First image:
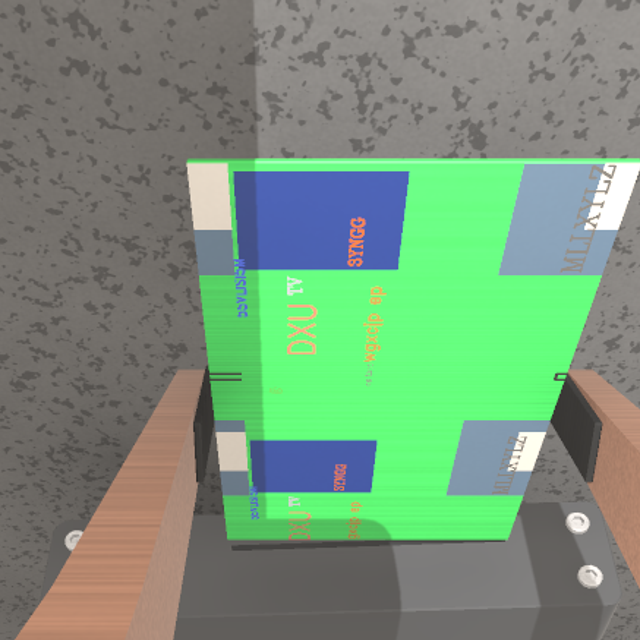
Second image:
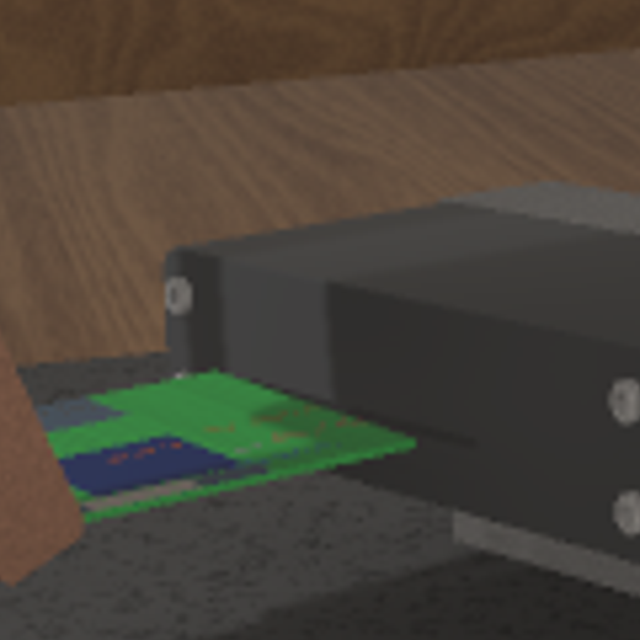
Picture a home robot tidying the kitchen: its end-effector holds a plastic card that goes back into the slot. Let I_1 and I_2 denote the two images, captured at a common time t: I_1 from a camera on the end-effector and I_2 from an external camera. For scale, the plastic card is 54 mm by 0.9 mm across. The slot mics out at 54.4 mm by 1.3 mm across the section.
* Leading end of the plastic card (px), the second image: (312, 407)
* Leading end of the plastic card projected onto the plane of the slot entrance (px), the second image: (353, 398)
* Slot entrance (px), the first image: (366, 543)
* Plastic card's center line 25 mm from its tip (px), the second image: (87, 455)
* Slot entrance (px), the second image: (354, 412)
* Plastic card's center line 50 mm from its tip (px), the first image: (388, 363)

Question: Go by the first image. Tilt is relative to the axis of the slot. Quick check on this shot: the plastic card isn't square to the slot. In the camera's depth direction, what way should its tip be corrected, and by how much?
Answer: Away from the camera, 2°

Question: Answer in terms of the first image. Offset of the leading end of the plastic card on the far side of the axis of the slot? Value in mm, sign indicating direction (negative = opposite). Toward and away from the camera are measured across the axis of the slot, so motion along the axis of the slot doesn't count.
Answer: -1.6

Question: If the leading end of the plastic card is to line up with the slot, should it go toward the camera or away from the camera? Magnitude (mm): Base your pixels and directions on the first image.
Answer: Away, 1.6 mm
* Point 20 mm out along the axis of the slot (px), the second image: (184, 448)
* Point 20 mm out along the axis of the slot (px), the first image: (366, 488)
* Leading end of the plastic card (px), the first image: (367, 538)
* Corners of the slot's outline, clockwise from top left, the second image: (246, 379), (472, 438), (472, 449), (247, 389)
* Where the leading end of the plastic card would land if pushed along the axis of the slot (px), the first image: (367, 550)
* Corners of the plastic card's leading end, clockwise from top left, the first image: (234, 536), (499, 536), (500, 540), (234, 540)
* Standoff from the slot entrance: 5.0 mm

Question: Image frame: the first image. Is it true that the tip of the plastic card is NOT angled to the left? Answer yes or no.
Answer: no

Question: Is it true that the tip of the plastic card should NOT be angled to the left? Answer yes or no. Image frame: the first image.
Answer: yes
